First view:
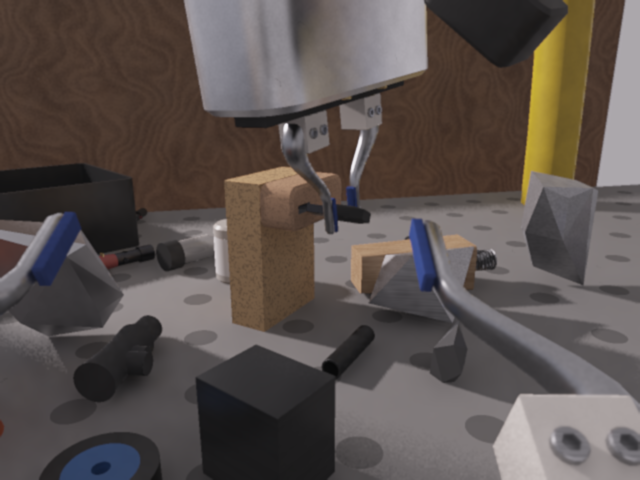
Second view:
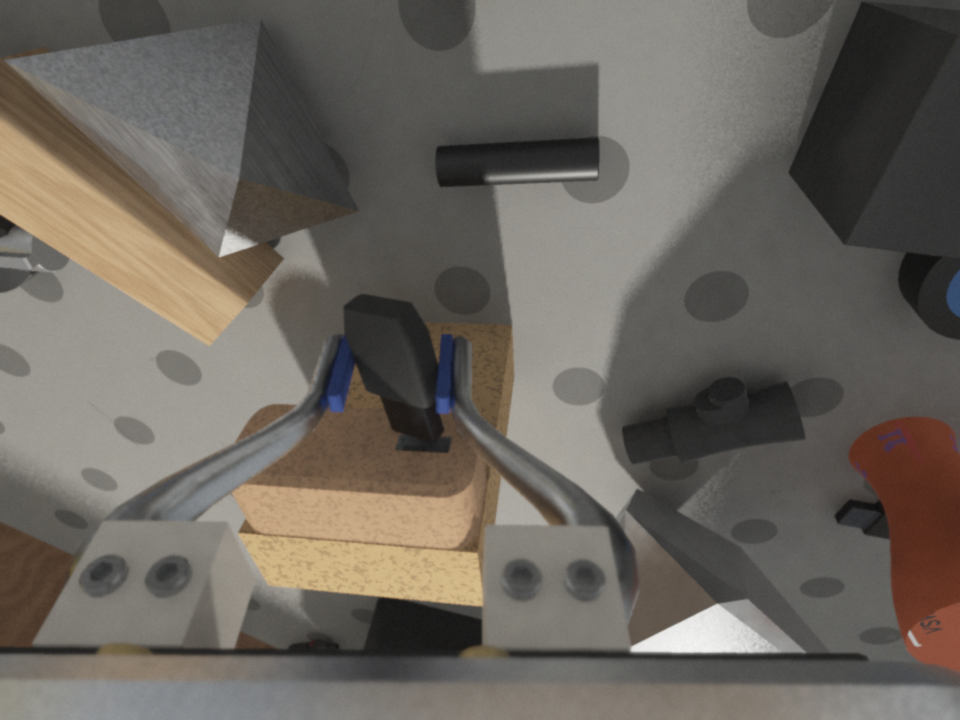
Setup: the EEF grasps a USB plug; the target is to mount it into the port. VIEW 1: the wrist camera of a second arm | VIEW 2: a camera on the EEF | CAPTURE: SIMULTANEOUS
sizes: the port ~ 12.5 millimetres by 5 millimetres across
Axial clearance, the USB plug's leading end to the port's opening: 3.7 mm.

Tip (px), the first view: (310, 209)
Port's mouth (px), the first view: (304, 208)
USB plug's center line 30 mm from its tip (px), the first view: (361, 215)
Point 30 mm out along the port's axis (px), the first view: (352, 214)
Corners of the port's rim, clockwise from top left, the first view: (298, 205), (309, 201), (309, 210), (298, 214)
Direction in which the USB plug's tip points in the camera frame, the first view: [-0.91, -0.14, 0.38]
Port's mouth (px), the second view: (423, 443)
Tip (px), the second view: (418, 430)
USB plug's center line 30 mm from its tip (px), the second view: (381, 319)
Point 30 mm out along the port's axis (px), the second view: (403, 338)
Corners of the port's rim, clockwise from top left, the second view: (399, 434), (452, 436), (448, 453), (394, 450)
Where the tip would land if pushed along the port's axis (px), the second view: (420, 442)
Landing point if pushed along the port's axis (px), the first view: (304, 208)

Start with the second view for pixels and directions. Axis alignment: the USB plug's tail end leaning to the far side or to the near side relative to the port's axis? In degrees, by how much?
Far side, 4°

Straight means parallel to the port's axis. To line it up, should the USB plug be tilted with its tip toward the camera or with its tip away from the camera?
Tilt it 4° with its tip away from the camera.

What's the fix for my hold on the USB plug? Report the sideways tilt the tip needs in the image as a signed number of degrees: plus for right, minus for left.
-5°

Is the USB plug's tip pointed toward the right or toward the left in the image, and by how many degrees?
Toward the right, 5°

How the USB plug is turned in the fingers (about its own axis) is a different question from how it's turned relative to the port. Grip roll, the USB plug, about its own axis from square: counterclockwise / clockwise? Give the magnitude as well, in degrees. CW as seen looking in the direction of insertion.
Clockwise, 31°

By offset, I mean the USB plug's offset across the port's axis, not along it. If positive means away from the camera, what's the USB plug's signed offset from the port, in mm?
+0.6 mm

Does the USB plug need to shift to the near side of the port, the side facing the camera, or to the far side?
near

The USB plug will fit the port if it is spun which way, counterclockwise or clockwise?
counterclockwise

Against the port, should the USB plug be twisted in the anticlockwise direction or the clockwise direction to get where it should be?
anticlockwise

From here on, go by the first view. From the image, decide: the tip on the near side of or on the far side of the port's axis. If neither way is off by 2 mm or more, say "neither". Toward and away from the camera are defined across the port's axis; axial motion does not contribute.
neither

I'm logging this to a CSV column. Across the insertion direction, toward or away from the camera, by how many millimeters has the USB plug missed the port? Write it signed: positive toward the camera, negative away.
-0.9

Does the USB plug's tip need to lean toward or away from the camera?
It needs to lean away from the camera.

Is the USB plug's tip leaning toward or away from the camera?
It's leaning toward the camera.
